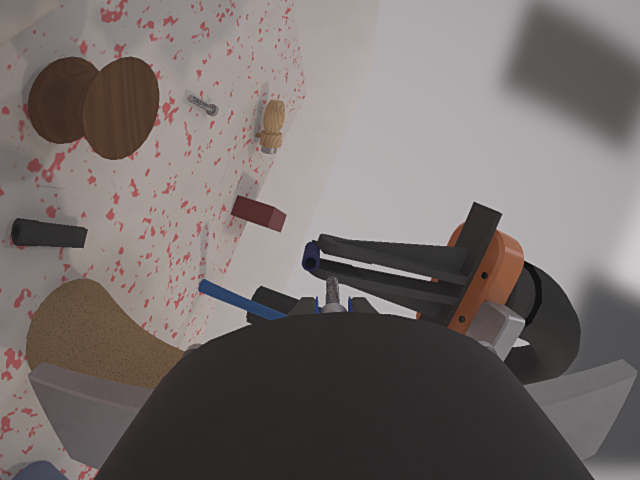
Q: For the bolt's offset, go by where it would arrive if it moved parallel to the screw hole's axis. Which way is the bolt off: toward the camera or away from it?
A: Away from the camera, 1 mm.
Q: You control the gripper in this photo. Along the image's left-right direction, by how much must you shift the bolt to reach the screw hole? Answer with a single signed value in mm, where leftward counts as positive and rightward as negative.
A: +9 mm
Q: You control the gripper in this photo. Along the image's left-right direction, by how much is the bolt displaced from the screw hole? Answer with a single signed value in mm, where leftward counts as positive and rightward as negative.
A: -9 mm
